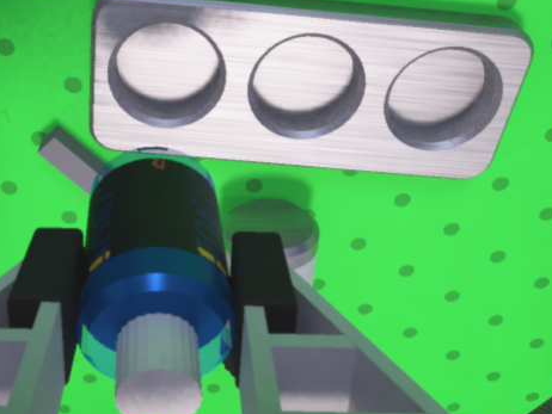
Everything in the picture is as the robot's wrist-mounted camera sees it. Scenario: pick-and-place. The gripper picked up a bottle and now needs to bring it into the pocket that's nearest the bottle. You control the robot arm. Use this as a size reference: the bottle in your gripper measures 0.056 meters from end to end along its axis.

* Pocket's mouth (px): [167, 76]
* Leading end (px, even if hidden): [153, 195]
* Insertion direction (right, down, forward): [0.00, -0.56, 0.83]
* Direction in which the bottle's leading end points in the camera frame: [-0.05, -0.56, 0.83]
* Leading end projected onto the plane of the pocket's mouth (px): [161, 80]
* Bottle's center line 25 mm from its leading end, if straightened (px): [147, 269]
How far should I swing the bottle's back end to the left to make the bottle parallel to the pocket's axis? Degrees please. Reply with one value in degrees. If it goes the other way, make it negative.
3
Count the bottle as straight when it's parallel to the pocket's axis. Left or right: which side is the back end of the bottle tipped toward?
Right
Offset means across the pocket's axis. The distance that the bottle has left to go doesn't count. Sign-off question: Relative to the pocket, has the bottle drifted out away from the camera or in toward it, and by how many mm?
Out away from the camera, 1.5 mm
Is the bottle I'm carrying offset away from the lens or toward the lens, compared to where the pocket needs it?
It's offset away from the lens.
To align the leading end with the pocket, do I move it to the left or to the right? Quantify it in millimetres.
Right, 1.4 mm
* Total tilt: 3°
